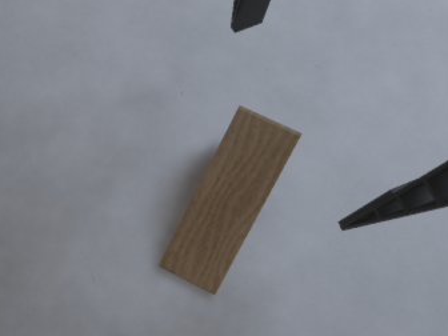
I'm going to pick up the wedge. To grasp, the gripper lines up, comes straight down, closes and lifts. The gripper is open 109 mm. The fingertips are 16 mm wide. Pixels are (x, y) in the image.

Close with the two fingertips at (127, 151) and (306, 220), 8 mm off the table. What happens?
It's held firmly, and lifts cleanly.
